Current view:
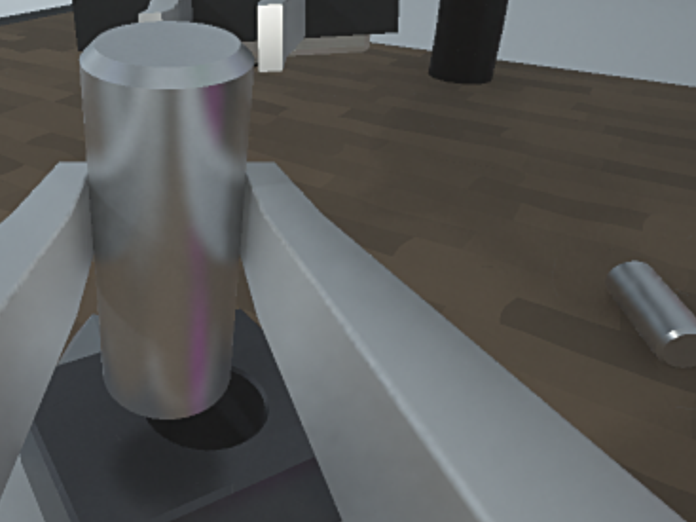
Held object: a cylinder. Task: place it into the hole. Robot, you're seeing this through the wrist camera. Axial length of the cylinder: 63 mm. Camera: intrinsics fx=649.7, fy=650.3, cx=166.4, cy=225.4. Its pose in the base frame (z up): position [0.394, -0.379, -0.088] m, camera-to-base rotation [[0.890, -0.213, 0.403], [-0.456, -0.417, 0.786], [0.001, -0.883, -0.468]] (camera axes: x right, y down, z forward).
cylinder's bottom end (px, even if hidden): (166, 376)

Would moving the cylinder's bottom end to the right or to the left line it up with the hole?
right

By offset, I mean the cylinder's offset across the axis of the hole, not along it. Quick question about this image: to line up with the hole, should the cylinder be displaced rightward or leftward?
It should be displaced rightward.

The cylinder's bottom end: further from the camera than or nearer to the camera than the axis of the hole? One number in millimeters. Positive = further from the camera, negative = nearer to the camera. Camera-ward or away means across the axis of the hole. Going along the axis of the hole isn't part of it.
-5

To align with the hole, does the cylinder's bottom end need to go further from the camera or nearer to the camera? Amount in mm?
further, 5 mm
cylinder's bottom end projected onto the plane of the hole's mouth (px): (166, 417)
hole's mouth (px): (205, 401)

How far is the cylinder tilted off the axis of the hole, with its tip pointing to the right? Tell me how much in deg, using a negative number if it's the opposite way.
-0.2

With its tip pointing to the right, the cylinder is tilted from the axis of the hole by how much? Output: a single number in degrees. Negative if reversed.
-0.2

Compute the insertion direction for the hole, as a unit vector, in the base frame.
[0.00, 0.00, -1.00]

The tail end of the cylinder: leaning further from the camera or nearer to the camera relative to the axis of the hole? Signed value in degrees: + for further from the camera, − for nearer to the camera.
-5.4
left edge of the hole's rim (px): (146, 399)

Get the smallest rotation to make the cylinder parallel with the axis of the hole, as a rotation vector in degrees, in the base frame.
[-5, 2, 0]
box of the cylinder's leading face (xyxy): [114, 339, 218, 417]
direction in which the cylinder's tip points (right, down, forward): [0.00, 0.84, 0.55]

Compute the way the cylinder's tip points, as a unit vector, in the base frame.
[0.04, 0.08, -1.00]
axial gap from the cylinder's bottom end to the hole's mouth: 10 mm
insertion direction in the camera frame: [0.00, 0.88, 0.47]
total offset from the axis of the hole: 9 mm
